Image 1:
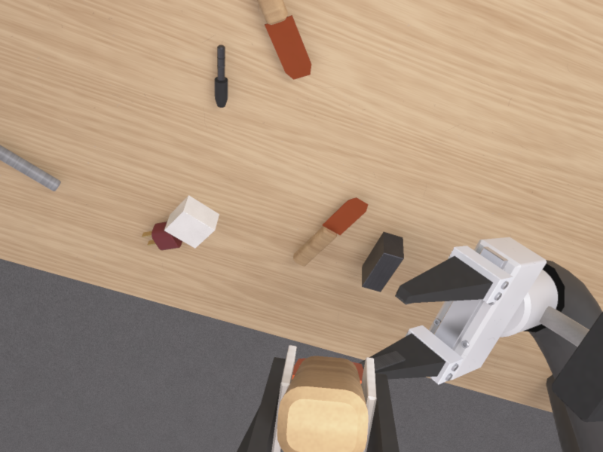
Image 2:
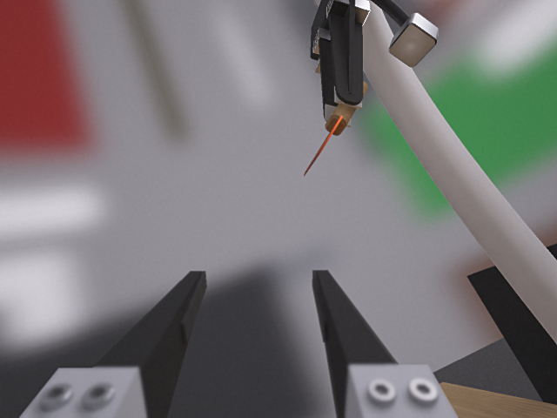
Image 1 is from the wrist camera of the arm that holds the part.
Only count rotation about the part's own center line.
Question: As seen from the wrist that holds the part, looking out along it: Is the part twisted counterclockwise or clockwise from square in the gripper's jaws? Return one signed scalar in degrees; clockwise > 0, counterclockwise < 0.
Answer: -4.2

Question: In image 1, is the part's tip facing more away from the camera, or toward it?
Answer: away

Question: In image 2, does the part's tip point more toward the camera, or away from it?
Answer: toward

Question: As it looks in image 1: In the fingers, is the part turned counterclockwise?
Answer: yes
